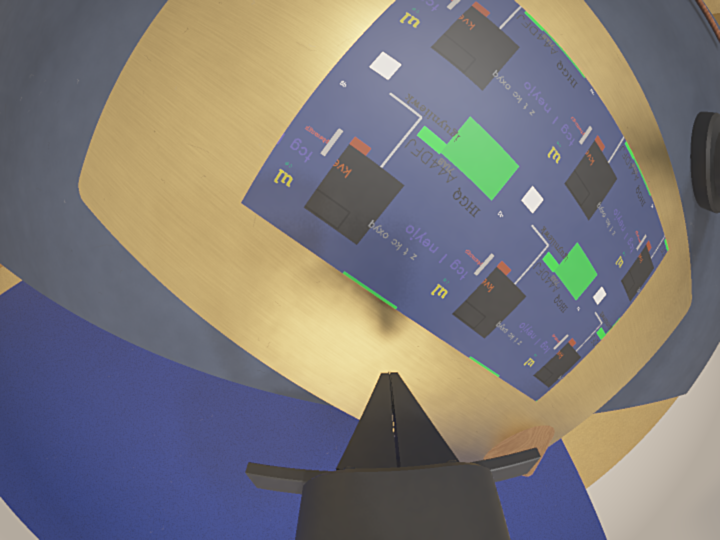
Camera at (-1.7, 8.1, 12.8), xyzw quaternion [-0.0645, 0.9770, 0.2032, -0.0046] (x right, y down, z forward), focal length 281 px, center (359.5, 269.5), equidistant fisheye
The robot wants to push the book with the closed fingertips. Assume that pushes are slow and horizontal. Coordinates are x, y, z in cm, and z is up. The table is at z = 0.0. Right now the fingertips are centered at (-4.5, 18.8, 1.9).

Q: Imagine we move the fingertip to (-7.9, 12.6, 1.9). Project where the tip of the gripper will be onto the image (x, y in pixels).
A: (483, 282)

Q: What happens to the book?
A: It slides along with almost no turn.

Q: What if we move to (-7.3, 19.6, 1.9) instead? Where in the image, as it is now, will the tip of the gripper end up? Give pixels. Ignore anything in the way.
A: (433, 388)

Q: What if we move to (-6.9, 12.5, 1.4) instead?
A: (462, 271)

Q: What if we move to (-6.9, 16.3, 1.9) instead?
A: (444, 343)

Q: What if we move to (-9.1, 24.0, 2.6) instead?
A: (440, 438)
